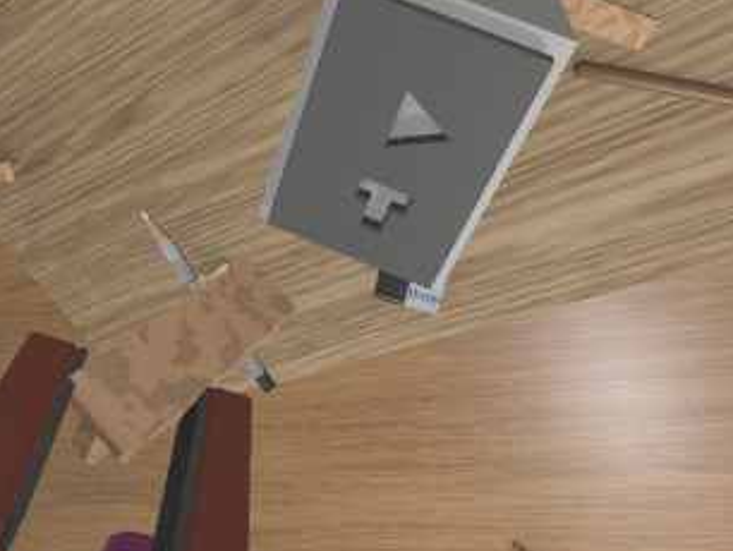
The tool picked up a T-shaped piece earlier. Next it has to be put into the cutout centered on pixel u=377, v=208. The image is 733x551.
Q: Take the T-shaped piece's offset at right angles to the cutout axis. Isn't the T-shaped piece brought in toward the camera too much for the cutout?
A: Yes
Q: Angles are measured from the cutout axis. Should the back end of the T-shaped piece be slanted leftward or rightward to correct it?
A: It should be slanted rightward.
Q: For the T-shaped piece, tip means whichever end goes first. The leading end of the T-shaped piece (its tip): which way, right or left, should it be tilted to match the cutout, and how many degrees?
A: Left, 20°
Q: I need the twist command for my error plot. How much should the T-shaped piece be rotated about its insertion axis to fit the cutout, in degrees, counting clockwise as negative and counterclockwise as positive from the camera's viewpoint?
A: 10°
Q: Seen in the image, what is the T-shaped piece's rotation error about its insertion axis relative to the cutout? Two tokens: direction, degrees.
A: clockwise 10
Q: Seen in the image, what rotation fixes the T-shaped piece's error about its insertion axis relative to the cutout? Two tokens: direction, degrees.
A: anticlockwise 10
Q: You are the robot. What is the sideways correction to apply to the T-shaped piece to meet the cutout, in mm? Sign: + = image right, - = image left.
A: +14.8 mm
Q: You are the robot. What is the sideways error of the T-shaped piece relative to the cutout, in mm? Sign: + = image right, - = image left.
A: -14.8 mm
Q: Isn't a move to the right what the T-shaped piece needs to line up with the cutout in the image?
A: Yes
